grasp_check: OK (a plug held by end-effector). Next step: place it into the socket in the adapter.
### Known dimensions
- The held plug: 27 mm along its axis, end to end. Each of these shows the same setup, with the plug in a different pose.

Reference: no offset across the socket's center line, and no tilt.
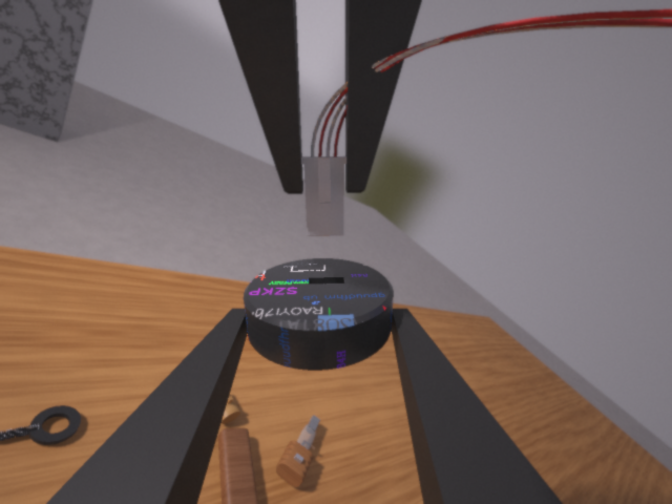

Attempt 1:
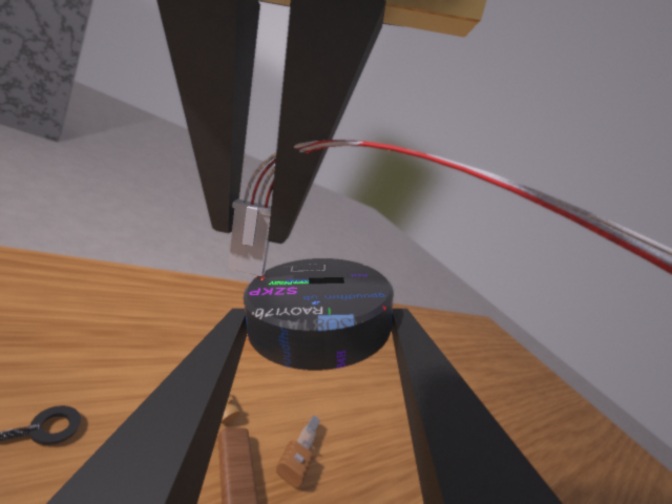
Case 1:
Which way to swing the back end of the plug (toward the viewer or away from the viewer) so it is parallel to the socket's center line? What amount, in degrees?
Away, 4°
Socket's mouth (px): (326,280)
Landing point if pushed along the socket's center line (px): (247,275)
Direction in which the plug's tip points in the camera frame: [-0.22, 0.90, 0.37]
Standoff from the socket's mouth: 2.4 mm

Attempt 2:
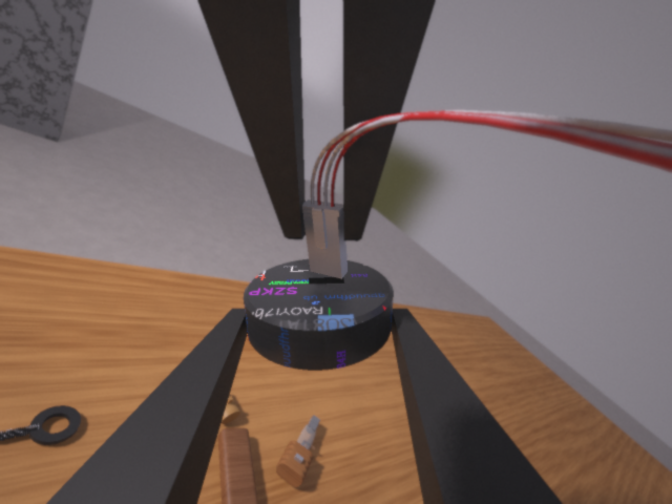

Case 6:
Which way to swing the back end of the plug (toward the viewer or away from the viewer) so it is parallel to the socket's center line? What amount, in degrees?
Away, 10°
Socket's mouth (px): (326,280)
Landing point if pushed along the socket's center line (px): (329,282)
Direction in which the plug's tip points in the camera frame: [0.07, 0.86, 0.51]
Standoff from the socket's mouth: 4.1 mm

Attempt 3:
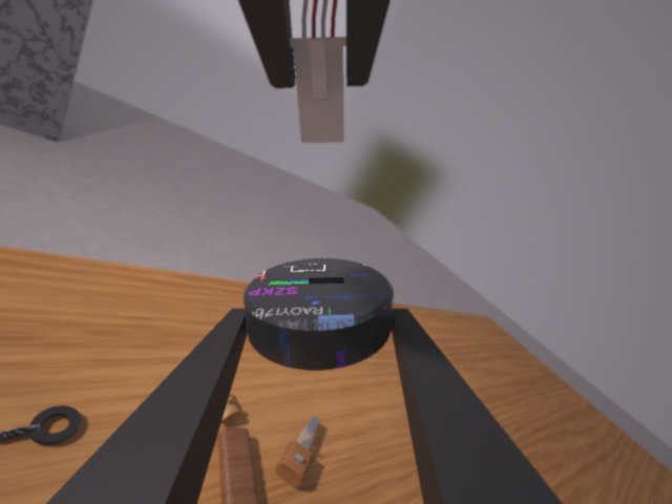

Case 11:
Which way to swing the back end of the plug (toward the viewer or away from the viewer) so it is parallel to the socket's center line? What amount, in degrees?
Away, 14°
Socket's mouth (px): (326,280)
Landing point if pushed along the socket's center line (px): (326,285)
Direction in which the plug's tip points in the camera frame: [0.03, 0.82, 0.57]
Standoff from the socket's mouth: 50.1 mm

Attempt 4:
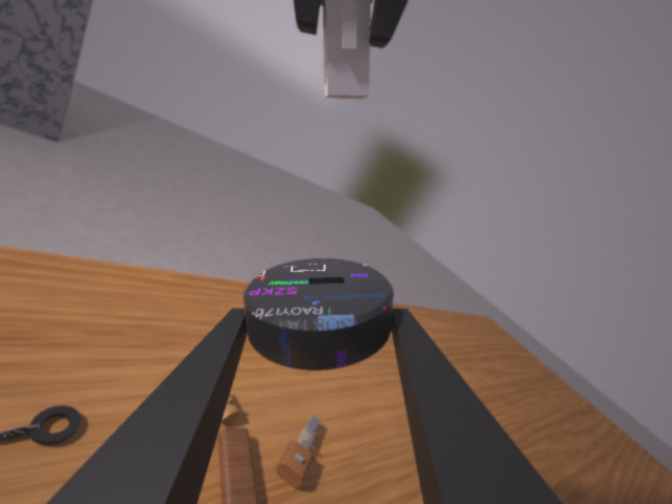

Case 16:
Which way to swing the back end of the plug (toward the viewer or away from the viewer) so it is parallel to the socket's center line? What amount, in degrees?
Toward, 2°
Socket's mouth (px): (326,280)
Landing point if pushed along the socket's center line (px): (346,279)
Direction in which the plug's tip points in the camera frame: [0.02, 0.95, 0.32]
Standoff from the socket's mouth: 62.6 mm

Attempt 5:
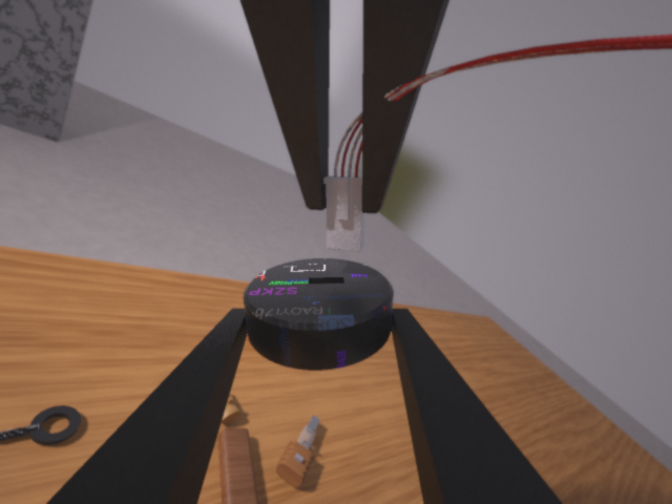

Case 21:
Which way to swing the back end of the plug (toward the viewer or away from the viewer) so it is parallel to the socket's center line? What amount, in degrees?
0°
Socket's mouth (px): (326,280)
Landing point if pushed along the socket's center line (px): (345,274)
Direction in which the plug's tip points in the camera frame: [0.01, 0.94, 0.35]
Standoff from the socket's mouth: 10.9 mm

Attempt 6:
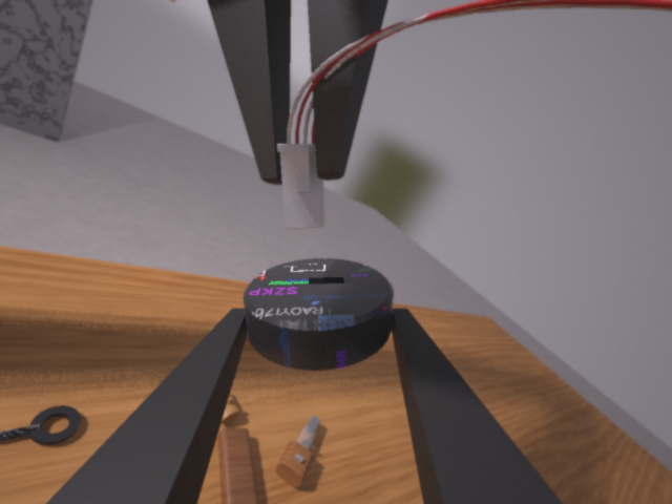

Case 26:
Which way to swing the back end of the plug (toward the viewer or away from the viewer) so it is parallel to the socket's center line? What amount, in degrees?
0°
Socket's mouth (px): (326,280)
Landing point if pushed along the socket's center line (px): (307,286)
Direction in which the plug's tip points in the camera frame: [0.01, 0.94, 0.35]
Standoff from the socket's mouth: 22.6 mm

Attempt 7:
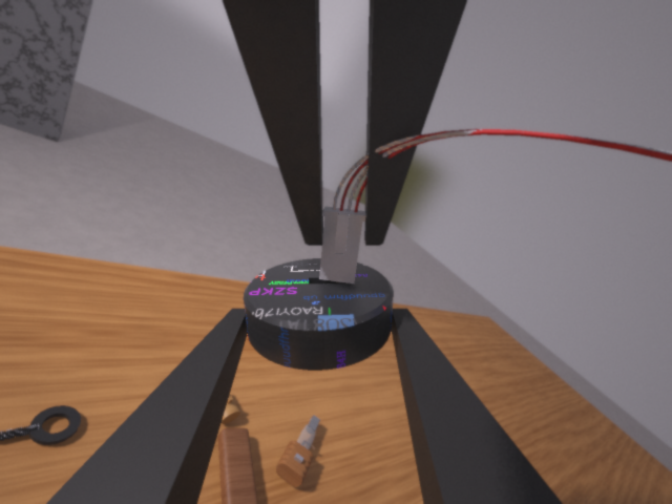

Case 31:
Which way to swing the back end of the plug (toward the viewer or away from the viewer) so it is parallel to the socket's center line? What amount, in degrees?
Away, 3°
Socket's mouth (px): (326,280)
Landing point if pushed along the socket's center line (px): (337,281)
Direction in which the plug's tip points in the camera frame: [-0.10, 0.91, 0.40]
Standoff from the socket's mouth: 0.9 mm
